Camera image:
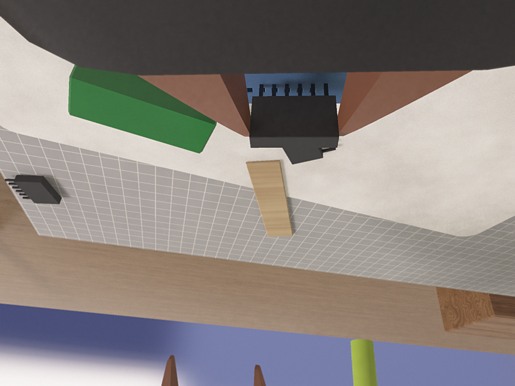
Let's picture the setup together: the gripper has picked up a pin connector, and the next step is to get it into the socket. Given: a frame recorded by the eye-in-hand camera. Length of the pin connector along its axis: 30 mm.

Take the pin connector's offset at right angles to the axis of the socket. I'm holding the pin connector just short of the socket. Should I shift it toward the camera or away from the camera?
I should shift it away from the camera.

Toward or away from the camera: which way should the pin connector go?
Away from the camera

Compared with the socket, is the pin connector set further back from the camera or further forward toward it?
Further forward

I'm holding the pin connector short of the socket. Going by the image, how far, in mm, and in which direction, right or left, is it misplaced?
4.9 mm, right
